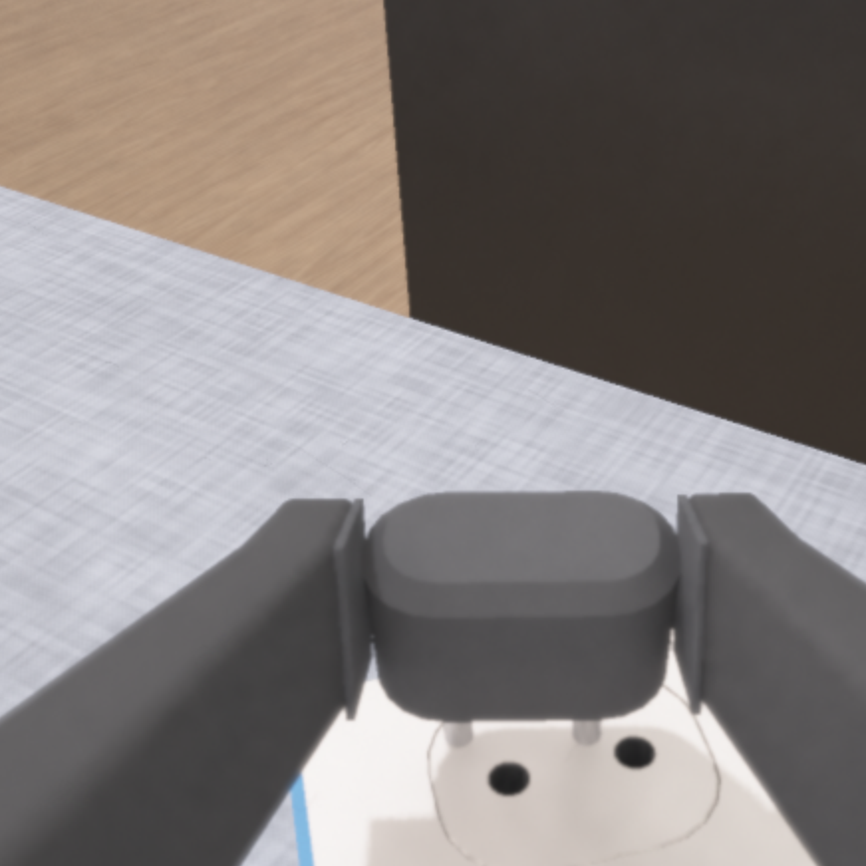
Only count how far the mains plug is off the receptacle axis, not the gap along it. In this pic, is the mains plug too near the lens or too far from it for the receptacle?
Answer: Too far
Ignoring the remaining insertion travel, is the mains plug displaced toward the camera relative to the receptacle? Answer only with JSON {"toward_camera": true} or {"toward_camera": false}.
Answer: {"toward_camera": false}
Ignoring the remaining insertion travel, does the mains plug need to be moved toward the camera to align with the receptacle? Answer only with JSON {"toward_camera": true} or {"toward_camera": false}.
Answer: {"toward_camera": true}
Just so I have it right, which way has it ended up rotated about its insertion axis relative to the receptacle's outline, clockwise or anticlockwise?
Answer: Clockwise
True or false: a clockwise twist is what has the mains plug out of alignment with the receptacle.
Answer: True
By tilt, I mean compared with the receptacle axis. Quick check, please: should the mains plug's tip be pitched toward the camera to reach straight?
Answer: Yes
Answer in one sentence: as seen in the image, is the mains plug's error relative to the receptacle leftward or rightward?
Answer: Its error is leftward.
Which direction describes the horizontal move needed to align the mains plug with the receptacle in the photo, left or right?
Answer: Right
